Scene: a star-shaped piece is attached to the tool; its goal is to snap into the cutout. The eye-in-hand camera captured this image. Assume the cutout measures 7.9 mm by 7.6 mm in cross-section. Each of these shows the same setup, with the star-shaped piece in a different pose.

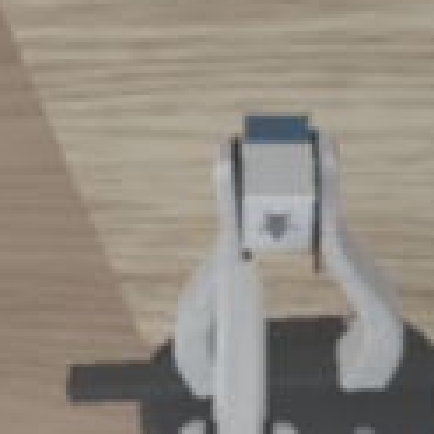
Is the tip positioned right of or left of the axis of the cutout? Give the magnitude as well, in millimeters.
left, 6.2 mm
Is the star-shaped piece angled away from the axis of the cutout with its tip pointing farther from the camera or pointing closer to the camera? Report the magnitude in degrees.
0.0°

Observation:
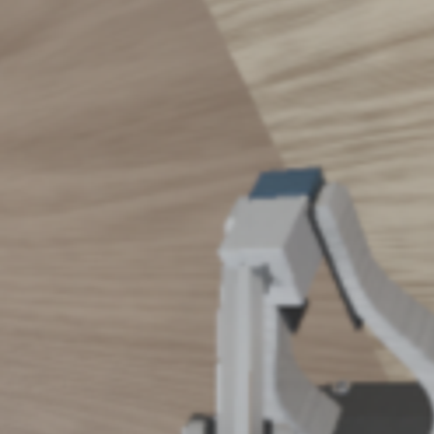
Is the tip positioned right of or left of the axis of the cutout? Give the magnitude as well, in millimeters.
left, 3.1 mm
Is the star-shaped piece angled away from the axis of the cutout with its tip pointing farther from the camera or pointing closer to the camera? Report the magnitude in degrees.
farther, 7.2°

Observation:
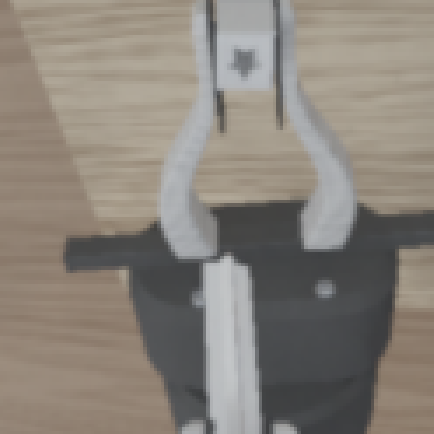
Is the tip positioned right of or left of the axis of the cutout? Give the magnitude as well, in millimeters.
left, 4.7 mm
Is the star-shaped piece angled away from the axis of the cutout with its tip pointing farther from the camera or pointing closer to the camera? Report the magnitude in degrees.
closer, 2.0°

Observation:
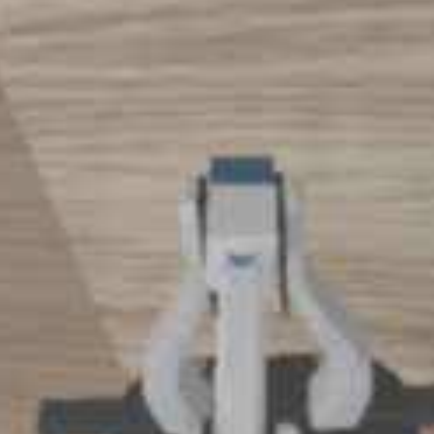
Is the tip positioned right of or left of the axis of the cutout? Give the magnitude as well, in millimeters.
0.0 mm
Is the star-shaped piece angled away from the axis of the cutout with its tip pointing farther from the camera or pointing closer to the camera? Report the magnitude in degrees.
0.0°

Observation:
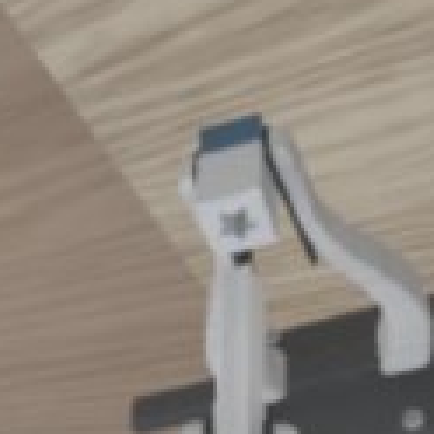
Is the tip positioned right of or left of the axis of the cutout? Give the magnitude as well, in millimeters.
right, 0.5 mm
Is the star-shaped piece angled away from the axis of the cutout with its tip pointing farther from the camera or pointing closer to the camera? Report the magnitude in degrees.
0.0°

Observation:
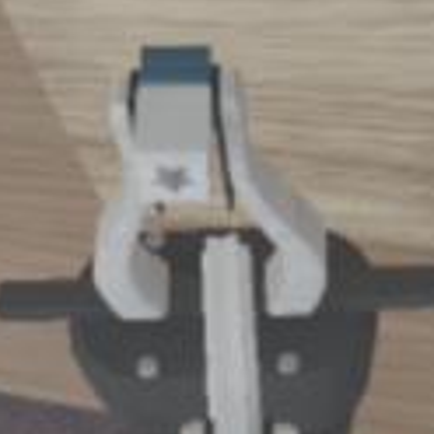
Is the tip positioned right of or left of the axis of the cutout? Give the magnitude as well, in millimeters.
right, 8.5 mm
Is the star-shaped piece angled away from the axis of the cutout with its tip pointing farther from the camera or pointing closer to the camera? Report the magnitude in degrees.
farther, 0.2°

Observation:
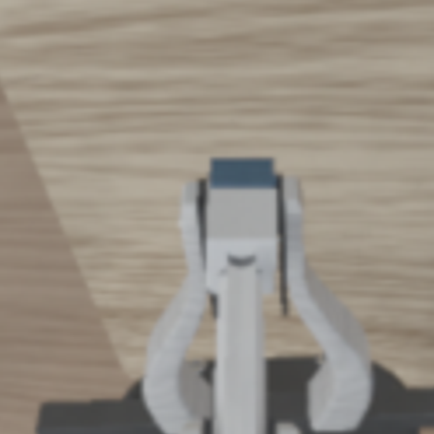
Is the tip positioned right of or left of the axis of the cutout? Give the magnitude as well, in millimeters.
0.0 mm
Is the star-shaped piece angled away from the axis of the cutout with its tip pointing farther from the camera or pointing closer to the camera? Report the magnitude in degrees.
0.0°

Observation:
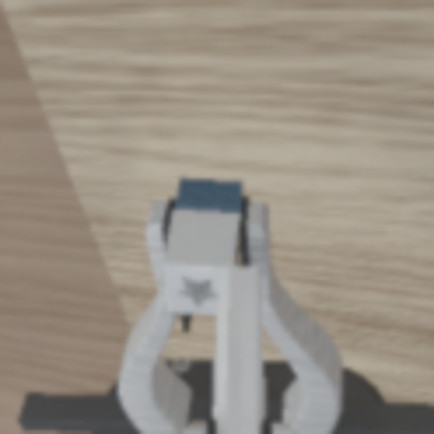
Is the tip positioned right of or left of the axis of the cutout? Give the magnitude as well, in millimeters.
right, 6.9 mm
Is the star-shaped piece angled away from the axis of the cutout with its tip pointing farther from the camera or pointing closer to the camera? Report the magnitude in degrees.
farther, 2.9°
